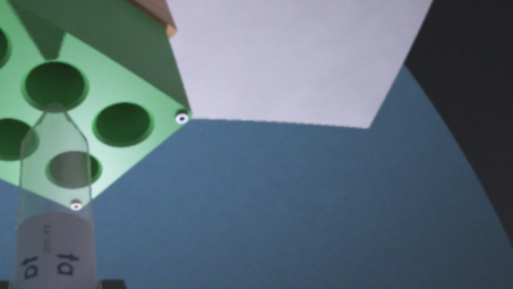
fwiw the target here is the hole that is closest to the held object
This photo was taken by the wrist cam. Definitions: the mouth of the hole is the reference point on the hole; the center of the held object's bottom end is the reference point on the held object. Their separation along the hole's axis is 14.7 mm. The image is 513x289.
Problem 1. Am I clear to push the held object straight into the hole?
Yes. It's lined up and straight, so guide it straight in.
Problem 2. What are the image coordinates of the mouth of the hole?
(54, 87)
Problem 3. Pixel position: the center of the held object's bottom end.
(55, 108)
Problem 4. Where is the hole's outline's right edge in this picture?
(85, 87)
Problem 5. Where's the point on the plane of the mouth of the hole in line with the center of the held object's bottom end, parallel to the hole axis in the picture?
(55, 88)
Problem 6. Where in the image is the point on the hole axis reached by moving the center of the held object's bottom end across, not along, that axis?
(54, 108)
